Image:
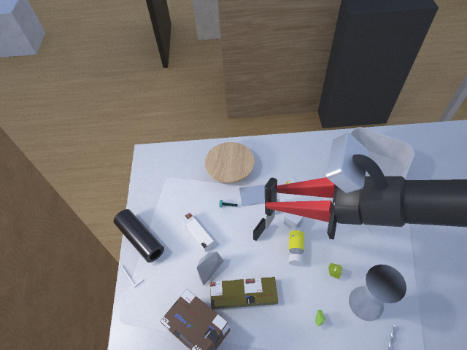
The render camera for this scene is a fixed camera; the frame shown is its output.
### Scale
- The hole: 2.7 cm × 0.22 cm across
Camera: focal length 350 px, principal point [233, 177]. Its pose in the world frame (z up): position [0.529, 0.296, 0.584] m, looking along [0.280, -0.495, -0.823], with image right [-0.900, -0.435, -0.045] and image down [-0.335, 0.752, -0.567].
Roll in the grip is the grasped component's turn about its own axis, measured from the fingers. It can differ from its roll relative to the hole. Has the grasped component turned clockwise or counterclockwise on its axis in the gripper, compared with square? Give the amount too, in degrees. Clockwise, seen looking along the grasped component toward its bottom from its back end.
Clockwise, 16°
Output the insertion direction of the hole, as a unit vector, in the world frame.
[0.00, 0.00, -1.00]
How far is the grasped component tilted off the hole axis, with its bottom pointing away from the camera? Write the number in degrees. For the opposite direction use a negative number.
-1
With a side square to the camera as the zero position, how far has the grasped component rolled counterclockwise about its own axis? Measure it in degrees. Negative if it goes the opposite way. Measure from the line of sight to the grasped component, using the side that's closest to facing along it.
-29
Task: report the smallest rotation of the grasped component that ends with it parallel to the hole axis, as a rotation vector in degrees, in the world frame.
[0, -3, 0]
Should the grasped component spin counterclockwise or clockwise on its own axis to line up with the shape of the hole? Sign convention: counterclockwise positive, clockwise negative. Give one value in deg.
-2
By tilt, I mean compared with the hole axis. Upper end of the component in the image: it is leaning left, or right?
left
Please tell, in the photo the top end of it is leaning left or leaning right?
left
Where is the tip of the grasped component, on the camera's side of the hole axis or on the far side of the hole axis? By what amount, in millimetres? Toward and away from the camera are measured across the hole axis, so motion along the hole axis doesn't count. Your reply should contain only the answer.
Camera's side, 8 mm
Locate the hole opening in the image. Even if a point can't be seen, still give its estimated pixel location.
[259, 225]
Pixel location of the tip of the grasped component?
[270, 222]
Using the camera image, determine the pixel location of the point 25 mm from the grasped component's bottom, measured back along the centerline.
[270, 215]
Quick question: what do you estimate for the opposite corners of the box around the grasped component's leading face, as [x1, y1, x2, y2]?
[267, 217, 274, 228]
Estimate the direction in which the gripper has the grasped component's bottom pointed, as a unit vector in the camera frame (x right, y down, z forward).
[0.08, 0.59, 0.81]
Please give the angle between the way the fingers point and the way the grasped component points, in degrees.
71°
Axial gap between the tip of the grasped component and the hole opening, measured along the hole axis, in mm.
Hard to tell at this size: about 14 to 77 mm. A closer look would help.
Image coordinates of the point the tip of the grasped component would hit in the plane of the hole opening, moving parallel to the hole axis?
[270, 230]
